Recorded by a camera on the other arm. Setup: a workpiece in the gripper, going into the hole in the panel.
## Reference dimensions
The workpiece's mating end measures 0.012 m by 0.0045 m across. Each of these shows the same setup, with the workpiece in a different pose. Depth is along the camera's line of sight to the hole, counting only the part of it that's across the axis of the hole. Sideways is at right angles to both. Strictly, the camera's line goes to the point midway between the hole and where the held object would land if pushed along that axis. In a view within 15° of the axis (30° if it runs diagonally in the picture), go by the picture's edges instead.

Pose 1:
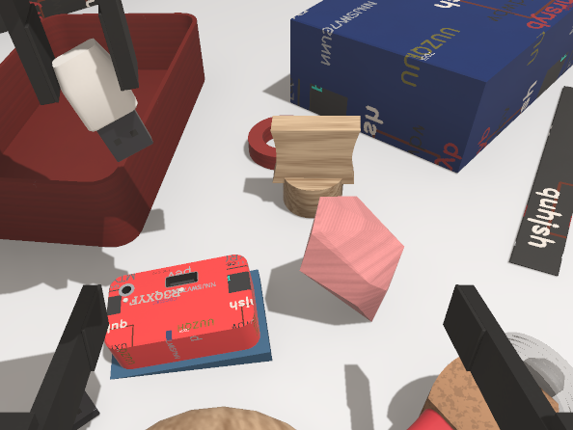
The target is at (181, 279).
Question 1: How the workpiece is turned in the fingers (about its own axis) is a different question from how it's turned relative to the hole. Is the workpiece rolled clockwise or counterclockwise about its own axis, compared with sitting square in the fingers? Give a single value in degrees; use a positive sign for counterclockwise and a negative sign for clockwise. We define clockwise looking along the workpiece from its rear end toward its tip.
9.2
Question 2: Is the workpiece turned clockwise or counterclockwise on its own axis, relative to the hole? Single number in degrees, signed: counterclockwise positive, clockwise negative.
13.3
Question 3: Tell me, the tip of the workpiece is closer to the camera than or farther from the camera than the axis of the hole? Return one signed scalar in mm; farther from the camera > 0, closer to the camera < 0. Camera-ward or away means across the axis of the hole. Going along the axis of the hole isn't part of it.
-3.0
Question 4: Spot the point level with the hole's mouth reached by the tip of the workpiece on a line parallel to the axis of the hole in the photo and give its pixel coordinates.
(188, 282)

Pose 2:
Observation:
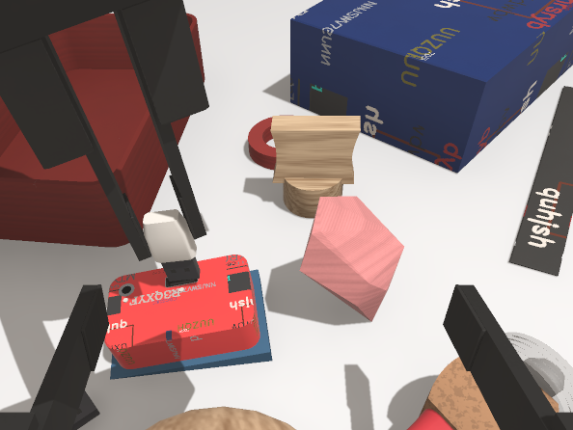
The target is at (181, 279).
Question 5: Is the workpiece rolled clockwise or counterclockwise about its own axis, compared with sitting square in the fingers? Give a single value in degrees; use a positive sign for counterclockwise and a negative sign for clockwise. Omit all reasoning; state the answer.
-21.8
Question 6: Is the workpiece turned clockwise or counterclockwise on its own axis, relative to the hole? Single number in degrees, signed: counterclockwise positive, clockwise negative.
-6.6
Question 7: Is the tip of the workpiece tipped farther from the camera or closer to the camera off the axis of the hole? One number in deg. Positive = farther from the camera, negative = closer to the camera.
-0.4
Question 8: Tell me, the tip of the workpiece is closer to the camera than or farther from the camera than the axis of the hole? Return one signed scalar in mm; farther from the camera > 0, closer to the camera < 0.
-3.6
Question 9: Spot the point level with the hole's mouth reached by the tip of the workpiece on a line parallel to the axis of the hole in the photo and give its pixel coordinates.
(188, 284)

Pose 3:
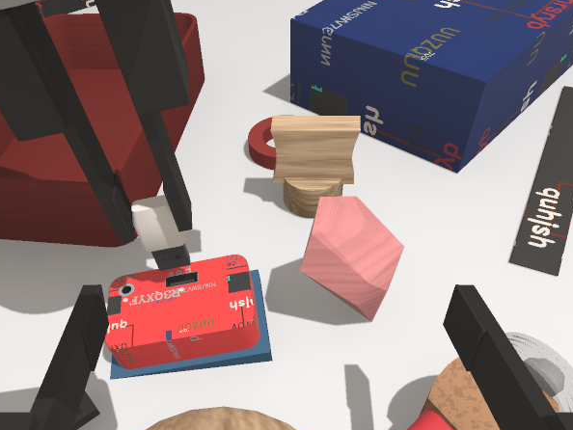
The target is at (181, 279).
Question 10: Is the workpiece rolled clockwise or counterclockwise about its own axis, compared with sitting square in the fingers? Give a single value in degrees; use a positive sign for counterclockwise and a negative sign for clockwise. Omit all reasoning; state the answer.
0.0
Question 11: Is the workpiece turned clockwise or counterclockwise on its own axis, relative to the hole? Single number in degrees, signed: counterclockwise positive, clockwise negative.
0.0
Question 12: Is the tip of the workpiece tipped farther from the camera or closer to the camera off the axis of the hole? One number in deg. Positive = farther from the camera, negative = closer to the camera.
0.0
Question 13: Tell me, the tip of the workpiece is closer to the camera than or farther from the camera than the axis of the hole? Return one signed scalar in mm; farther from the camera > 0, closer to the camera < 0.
0.0
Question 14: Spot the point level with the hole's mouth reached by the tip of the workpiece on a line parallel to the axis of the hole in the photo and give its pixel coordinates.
(181, 279)

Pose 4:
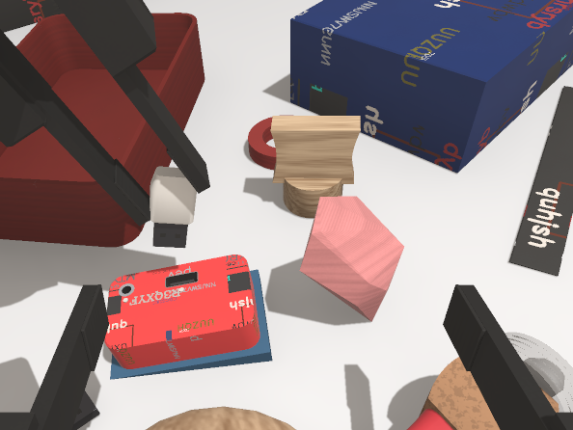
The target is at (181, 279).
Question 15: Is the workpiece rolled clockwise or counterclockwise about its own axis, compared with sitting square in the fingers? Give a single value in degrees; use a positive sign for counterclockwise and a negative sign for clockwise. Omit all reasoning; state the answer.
-1.1
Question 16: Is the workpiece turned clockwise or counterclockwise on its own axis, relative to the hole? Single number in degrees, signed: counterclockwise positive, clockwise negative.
1.5
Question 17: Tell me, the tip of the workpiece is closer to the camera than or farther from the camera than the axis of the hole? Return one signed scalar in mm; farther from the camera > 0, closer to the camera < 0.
3.5
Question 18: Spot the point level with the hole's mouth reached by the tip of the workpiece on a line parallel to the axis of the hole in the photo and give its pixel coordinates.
(181, 272)

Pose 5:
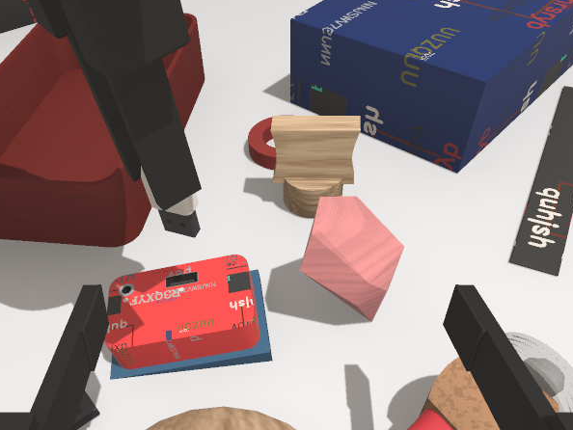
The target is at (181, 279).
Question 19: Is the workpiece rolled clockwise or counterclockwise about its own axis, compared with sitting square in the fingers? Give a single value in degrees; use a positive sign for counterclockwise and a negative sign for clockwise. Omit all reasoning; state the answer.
31.2
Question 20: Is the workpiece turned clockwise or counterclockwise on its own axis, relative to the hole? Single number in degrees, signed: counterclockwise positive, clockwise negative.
-29.1
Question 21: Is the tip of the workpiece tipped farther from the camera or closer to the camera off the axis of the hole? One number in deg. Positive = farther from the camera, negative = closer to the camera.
4.1
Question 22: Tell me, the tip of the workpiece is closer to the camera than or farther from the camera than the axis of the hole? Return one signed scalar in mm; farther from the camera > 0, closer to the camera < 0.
-4.9
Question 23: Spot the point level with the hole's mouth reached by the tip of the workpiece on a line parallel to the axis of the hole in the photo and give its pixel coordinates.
(201, 281)

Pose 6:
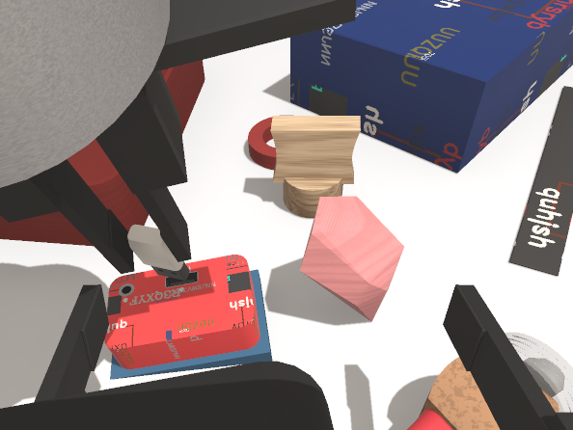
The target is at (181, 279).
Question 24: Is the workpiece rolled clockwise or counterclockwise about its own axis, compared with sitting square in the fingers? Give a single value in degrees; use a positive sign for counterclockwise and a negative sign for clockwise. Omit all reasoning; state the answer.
-25.0
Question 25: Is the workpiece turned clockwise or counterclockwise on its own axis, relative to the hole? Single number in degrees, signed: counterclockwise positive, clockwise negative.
-25.0
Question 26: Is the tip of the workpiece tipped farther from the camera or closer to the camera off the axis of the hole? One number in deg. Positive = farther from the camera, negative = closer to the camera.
16.2
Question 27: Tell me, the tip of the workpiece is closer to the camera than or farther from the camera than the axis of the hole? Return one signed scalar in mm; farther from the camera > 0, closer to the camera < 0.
-3.1
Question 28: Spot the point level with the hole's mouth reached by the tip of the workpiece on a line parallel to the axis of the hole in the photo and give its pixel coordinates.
(179, 286)

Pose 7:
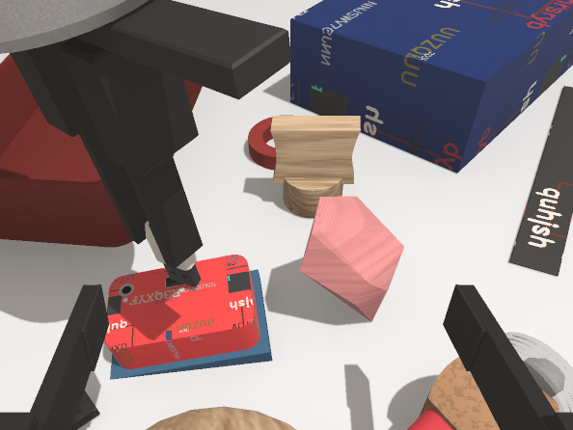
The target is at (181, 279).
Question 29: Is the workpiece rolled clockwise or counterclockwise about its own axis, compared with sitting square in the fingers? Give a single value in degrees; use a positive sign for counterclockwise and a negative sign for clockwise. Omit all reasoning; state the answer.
16.1
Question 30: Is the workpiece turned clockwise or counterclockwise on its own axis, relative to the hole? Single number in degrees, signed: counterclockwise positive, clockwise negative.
-33.8
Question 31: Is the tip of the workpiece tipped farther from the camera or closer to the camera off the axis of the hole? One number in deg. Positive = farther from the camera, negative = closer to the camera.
2.7
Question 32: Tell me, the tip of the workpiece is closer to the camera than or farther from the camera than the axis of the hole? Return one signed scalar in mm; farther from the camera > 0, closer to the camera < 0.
-3.2
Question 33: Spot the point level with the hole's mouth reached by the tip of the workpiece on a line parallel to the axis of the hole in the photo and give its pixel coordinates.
(187, 283)

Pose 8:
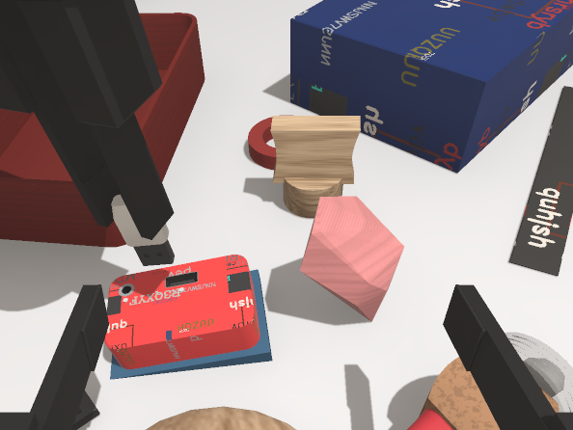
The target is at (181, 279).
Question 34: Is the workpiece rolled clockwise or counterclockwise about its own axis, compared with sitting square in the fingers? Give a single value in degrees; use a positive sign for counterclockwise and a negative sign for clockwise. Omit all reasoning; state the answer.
25.1
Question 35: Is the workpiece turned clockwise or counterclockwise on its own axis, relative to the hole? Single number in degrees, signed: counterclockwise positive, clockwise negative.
-9.4
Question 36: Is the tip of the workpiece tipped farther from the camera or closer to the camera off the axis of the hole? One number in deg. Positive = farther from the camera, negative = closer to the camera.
-1.0
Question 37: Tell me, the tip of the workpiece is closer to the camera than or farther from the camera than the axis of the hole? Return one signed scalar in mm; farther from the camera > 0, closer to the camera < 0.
2.3
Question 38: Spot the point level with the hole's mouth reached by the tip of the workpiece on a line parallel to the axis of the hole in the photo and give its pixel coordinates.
(168, 280)
